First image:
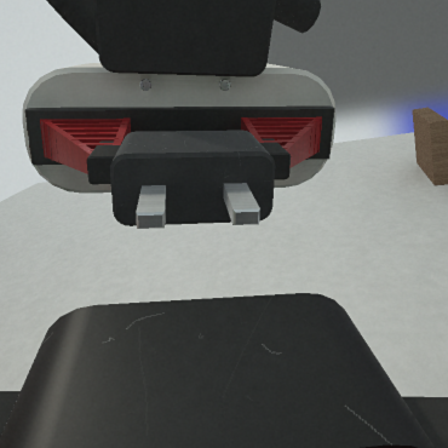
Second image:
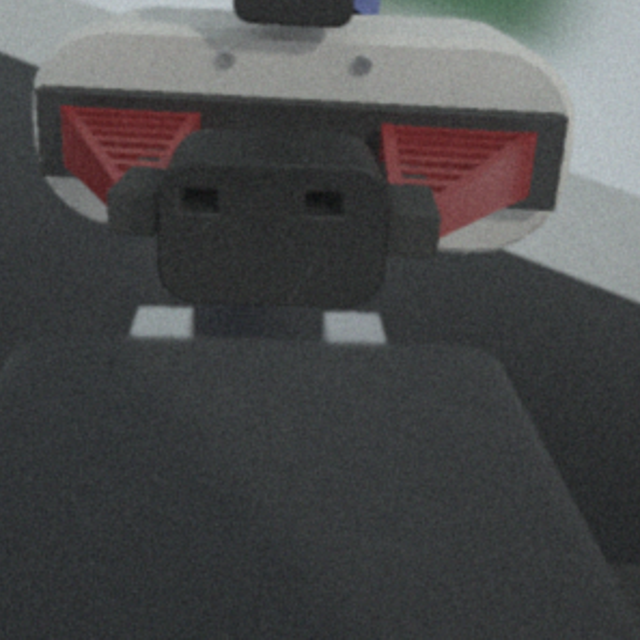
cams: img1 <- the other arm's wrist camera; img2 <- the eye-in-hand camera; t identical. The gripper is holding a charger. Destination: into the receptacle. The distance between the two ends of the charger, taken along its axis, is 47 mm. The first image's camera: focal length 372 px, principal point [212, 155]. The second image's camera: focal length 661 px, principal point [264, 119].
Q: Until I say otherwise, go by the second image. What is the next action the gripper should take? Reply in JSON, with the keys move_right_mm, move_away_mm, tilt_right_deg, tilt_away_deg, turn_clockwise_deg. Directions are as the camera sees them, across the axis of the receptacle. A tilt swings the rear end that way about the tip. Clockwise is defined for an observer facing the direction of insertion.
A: {"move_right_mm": 0.0, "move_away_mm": 0.0, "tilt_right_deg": 0, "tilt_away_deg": 0, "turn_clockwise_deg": 0}
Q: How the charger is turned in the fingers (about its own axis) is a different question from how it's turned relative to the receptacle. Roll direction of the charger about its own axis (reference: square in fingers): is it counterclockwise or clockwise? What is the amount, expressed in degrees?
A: 0 deg
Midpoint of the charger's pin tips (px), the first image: [199, 219]
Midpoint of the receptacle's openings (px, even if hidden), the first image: [217, 341]
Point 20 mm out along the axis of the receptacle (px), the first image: [205, 259]
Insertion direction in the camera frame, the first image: [0.10, 0.28, -0.95]
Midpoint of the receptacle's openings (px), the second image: [261, 203]
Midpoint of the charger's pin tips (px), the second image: [258, 322]
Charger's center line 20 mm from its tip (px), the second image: [254, 446]
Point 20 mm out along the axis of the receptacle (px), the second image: [260, 257]
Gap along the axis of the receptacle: 36.5 mm
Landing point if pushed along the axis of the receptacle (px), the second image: [261, 203]
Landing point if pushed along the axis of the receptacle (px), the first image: [217, 341]
